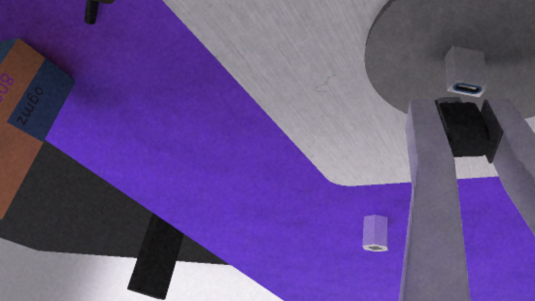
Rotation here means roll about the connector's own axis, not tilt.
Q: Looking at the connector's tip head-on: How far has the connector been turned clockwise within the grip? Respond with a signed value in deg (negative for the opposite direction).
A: 2
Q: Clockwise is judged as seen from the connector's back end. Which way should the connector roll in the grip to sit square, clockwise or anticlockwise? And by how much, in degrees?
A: clockwise, 2 degrees
